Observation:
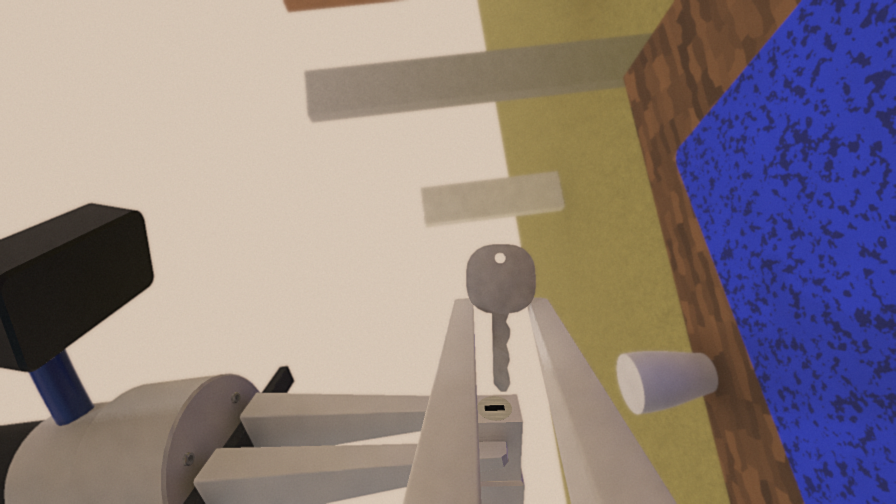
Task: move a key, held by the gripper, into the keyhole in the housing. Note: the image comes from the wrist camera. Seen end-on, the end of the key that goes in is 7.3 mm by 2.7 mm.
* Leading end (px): [503, 391]
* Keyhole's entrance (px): [494, 408]
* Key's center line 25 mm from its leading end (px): [501, 323]
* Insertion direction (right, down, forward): [0.03, 0.92, 0.38]
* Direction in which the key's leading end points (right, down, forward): [0.02, 1.00, -0.07]
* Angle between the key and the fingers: 116°
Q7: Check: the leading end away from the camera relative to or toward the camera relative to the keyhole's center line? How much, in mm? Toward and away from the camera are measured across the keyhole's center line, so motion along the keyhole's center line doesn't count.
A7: Toward, 1.7 mm
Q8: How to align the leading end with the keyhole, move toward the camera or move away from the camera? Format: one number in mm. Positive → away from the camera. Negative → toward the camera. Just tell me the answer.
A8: 1.7
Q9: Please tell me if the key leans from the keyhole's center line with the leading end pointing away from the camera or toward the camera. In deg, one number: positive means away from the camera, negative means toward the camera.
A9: -26
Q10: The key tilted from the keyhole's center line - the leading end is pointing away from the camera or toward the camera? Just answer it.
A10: Toward
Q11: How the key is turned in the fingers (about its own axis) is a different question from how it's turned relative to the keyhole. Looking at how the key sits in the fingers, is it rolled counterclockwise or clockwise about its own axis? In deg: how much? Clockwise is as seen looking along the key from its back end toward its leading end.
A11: 0°
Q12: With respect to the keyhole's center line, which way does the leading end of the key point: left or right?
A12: Right
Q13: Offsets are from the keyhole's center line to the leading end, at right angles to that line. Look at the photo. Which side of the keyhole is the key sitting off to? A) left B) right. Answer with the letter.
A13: B
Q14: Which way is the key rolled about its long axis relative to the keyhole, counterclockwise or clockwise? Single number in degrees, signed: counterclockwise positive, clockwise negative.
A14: -2
